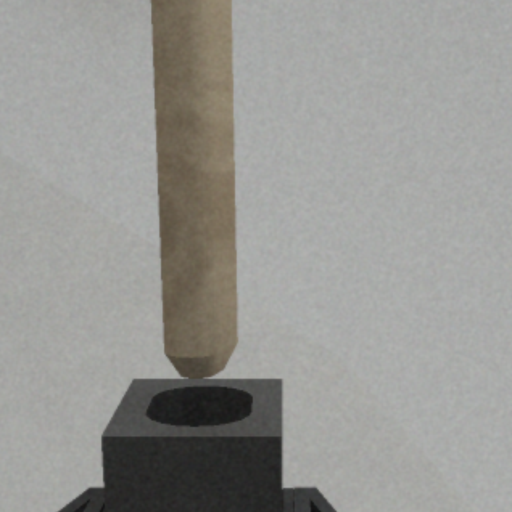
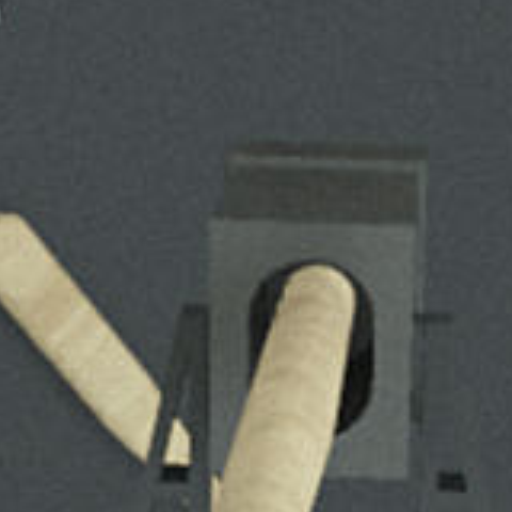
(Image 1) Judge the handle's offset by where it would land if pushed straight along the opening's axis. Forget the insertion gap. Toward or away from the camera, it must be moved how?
Toward the camera

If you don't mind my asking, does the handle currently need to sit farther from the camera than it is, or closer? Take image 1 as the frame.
closer

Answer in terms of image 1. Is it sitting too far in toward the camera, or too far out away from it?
Too far out away from it
